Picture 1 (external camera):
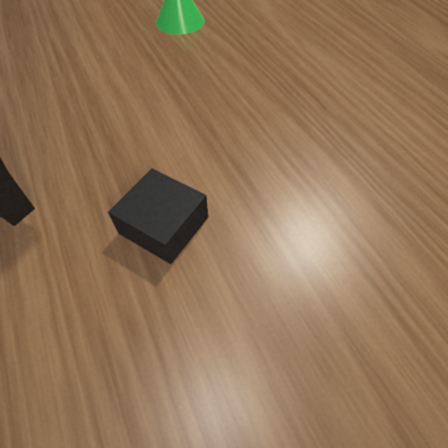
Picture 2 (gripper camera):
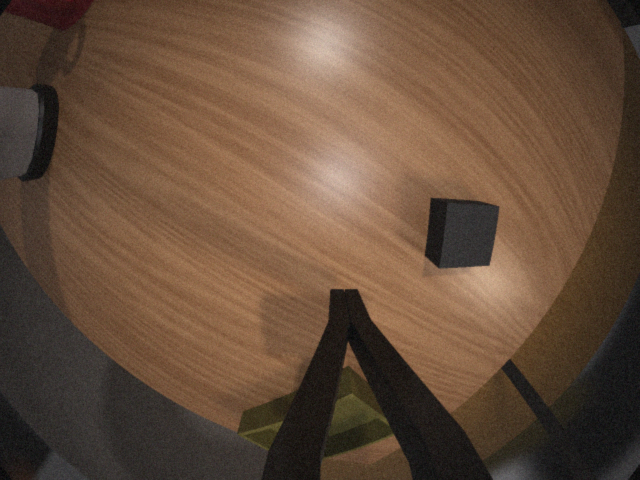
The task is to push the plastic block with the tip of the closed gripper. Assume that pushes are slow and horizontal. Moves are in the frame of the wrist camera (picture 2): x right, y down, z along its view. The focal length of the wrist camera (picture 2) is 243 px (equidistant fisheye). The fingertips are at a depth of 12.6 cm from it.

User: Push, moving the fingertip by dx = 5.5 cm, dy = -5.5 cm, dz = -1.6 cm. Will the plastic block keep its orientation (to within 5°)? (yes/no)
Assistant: no
